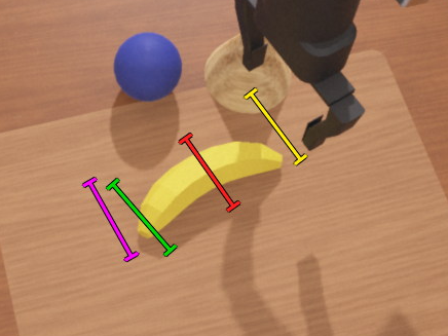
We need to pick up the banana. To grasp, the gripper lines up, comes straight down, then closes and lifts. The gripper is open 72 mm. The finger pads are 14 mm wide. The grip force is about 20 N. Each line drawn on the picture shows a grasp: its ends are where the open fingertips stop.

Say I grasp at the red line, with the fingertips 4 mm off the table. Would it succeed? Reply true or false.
true
